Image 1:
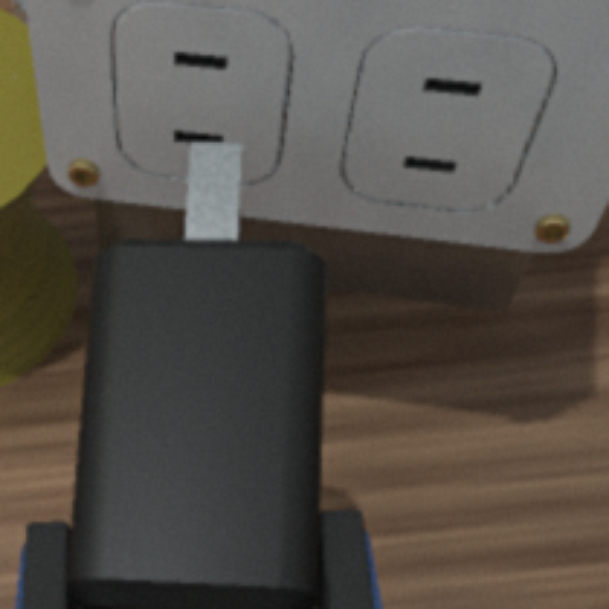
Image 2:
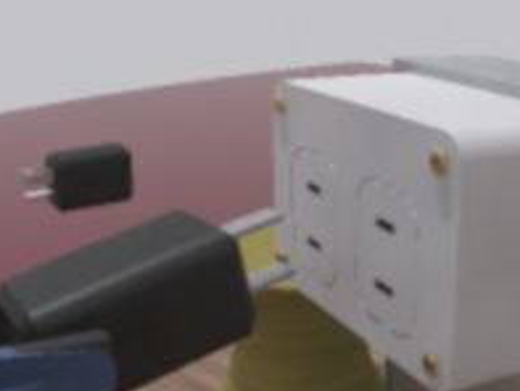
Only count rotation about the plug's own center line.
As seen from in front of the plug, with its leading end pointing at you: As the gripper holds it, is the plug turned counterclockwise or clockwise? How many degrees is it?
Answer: Clockwise, 0.7°
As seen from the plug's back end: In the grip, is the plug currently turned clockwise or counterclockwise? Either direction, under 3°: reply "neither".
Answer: neither
